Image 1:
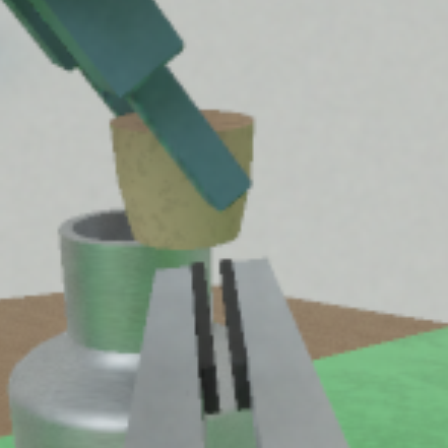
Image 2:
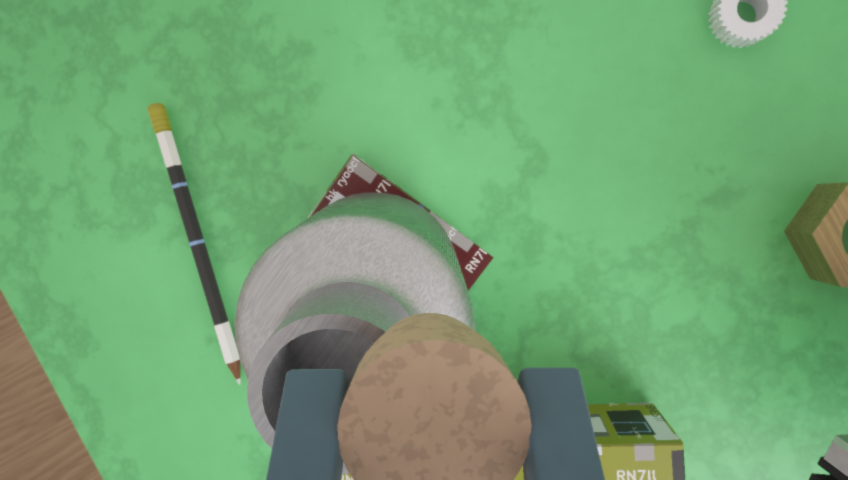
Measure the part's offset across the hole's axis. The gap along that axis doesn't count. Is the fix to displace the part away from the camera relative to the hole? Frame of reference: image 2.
Yes
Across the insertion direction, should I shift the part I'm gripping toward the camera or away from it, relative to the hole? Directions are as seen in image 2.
I should shift it away from the camera.
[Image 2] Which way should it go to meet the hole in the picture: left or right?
Left
